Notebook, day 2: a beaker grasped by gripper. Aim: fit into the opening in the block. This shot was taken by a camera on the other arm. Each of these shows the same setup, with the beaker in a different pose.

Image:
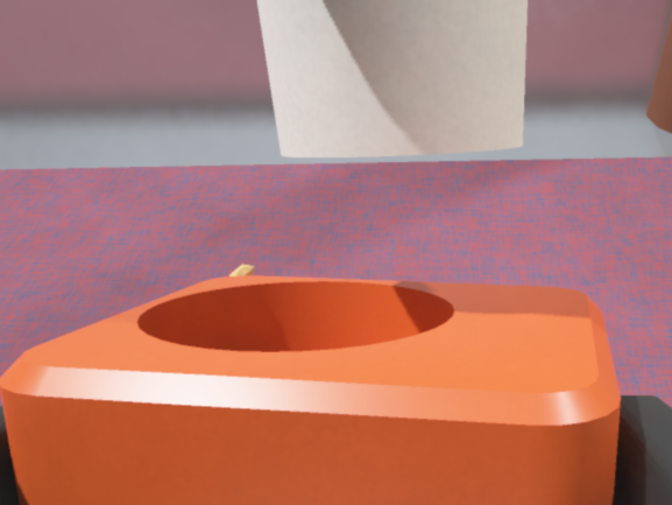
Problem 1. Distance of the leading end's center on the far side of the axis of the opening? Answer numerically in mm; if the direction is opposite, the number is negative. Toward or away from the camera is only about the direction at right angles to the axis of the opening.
5.0
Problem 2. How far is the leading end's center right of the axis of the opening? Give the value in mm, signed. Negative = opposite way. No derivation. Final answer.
13.1
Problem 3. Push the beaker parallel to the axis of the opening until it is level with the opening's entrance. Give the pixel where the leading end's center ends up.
(405, 299)
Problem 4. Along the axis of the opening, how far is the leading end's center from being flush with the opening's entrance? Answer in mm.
19.3 mm

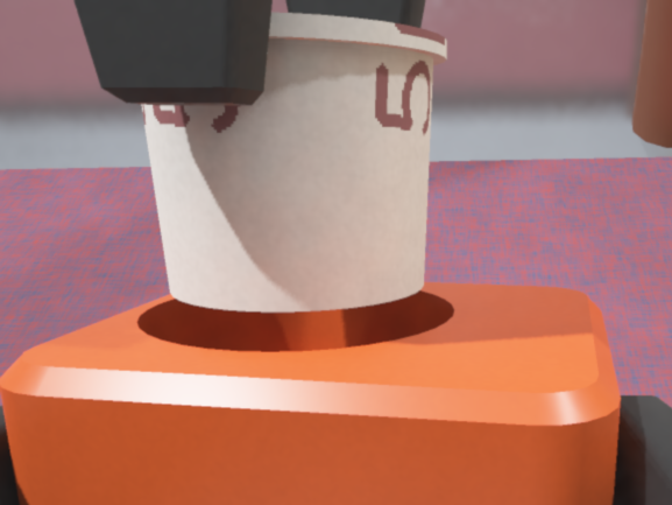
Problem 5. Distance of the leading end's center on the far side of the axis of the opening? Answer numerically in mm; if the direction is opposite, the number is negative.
0.0
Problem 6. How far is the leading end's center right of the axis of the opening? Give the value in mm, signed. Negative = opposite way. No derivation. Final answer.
0.0
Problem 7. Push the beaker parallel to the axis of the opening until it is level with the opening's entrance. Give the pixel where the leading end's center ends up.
(302, 309)
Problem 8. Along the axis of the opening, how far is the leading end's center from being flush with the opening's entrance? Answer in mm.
3.2 mm

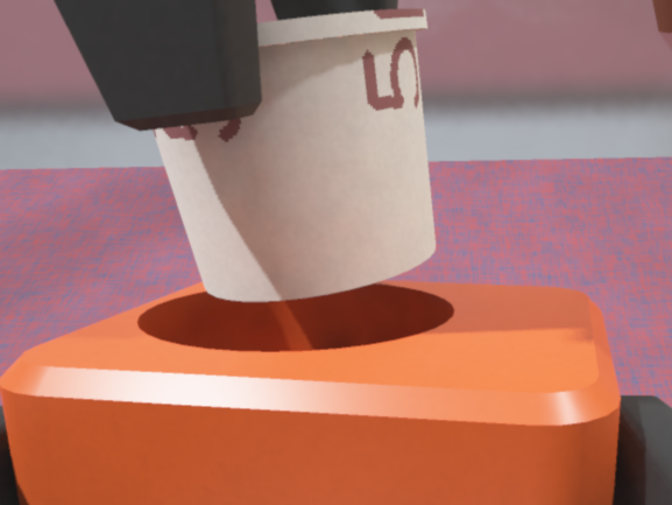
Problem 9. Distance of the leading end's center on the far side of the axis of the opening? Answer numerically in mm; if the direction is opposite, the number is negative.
6.3
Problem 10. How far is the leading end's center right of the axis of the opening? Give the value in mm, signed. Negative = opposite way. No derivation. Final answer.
2.8
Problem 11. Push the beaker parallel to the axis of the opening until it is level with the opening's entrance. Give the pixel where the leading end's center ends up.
(324, 298)
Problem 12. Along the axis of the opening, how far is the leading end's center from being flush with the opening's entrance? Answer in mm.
4.9 mm

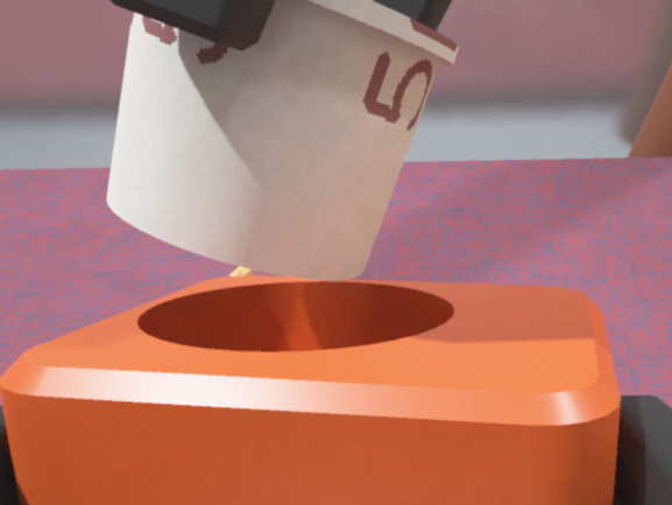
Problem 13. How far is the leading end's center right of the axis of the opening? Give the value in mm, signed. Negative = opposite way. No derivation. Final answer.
-6.4
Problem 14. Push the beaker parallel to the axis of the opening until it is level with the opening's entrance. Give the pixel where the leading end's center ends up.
(249, 309)
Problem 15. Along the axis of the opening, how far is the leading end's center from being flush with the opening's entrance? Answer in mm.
9.6 mm

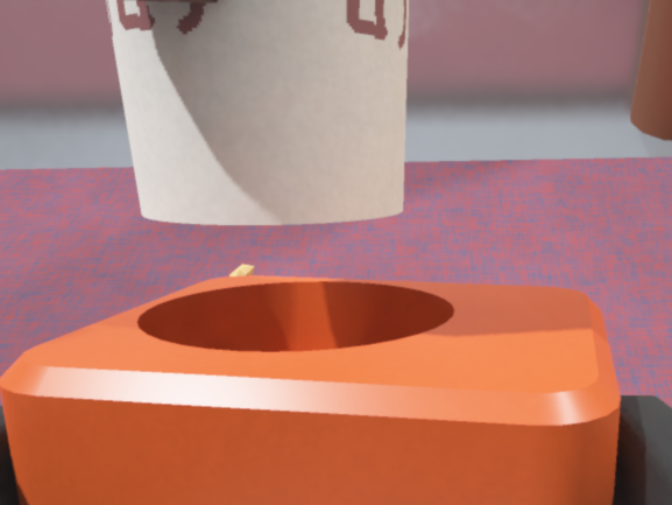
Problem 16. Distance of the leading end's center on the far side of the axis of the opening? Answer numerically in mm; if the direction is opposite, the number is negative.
1.0
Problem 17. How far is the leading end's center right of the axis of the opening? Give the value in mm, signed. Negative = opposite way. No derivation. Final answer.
-2.3
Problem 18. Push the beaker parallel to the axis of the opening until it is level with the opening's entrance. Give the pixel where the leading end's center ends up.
(283, 308)
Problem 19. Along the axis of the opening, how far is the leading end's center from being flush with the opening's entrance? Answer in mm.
12.1 mm

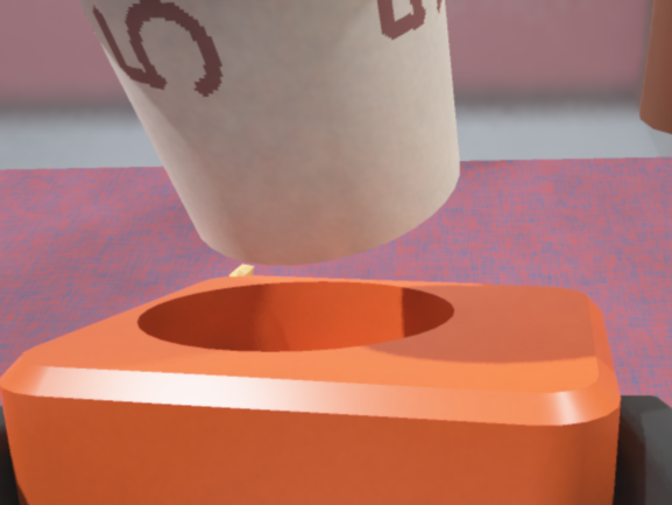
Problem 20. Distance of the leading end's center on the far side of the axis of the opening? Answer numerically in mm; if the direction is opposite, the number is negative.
-5.5
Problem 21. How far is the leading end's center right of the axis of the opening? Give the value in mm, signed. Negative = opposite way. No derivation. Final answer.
3.5
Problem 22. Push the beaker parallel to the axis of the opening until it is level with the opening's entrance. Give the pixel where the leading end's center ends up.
(332, 318)
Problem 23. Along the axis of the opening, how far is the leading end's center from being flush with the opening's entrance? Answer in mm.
15.7 mm

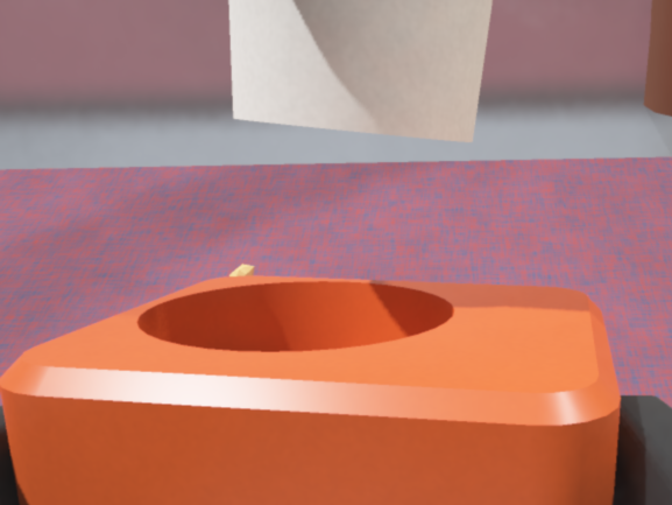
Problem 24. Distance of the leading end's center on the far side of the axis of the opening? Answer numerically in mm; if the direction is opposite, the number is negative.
8.1
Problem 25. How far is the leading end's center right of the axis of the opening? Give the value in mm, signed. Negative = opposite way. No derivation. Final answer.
7.5
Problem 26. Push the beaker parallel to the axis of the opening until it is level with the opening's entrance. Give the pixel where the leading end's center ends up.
(360, 294)
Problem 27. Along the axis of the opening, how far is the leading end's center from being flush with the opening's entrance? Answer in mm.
21.5 mm

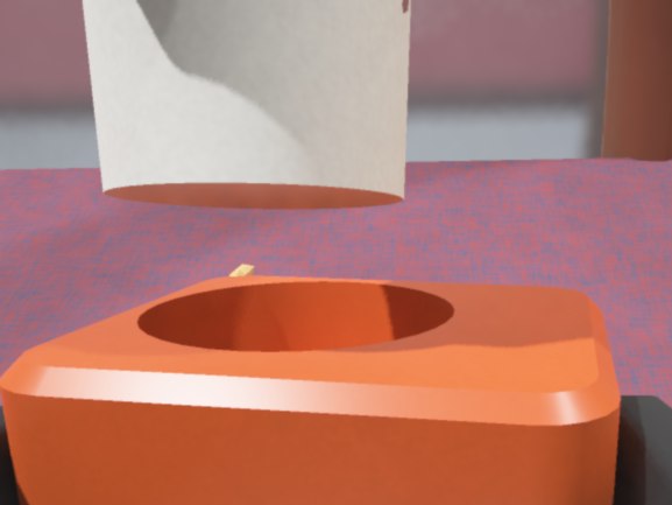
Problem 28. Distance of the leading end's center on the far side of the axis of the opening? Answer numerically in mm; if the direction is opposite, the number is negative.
-9.2
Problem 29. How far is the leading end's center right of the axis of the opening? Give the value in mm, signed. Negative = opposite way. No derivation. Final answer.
-3.9
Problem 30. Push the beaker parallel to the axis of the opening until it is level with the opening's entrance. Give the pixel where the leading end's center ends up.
(269, 329)
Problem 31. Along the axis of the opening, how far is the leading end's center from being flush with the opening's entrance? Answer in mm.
14.3 mm
